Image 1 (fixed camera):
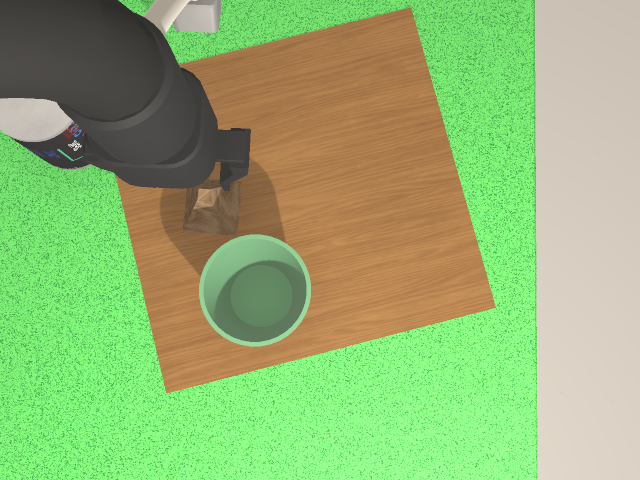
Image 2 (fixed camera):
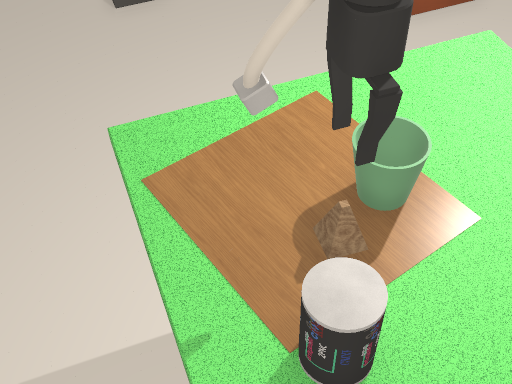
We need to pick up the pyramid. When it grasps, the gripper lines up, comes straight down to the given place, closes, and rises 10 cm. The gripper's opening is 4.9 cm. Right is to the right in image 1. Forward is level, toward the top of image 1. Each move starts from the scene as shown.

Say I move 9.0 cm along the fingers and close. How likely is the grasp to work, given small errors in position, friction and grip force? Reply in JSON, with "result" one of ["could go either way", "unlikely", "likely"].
{"result": "likely"}

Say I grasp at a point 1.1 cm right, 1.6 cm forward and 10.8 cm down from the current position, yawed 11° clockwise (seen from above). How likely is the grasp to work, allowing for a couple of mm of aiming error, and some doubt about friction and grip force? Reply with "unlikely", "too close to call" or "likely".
likely

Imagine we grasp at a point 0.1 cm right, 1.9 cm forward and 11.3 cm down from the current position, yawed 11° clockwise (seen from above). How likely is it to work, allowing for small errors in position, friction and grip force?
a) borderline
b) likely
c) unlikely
a

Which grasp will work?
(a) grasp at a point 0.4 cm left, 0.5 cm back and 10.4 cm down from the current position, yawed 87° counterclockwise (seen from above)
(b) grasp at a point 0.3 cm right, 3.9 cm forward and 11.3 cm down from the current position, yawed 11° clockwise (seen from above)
(a)

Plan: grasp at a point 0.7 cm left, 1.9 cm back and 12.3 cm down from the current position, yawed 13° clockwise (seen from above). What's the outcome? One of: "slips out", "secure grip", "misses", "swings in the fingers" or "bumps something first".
bumps something first

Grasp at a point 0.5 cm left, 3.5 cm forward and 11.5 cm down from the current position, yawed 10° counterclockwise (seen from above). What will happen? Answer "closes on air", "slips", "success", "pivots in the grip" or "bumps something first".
closes on air

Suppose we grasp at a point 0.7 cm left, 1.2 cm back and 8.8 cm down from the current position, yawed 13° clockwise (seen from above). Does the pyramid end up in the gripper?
No.

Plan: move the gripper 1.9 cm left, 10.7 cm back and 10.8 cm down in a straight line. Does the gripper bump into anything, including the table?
Yes
